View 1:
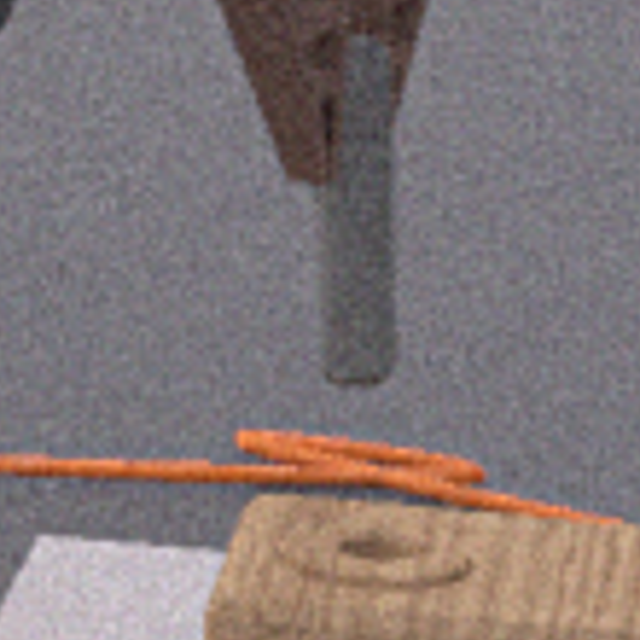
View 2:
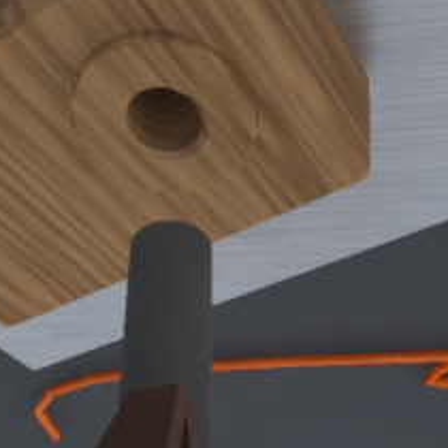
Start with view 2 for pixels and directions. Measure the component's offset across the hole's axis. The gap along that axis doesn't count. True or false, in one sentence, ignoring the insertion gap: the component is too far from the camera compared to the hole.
False, it is not too far from the camera.
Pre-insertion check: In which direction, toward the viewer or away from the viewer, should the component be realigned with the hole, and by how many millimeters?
Away from the viewer, 1.5 mm
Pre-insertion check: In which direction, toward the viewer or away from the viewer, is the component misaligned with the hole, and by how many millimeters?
Toward the viewer, 1.5 mm
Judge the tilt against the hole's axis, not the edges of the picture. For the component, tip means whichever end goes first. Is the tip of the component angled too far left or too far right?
Too far left
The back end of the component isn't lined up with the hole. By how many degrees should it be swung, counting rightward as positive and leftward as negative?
-4.6°
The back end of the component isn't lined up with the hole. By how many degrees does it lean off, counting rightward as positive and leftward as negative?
+4.6°
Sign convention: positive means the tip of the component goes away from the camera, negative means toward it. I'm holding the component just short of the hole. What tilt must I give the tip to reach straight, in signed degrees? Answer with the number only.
-2.3
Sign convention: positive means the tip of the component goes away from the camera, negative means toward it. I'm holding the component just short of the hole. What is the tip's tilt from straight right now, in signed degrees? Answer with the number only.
2.3
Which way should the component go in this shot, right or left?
It should go left.
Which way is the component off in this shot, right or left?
It's off to the right.
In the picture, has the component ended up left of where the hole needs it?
No
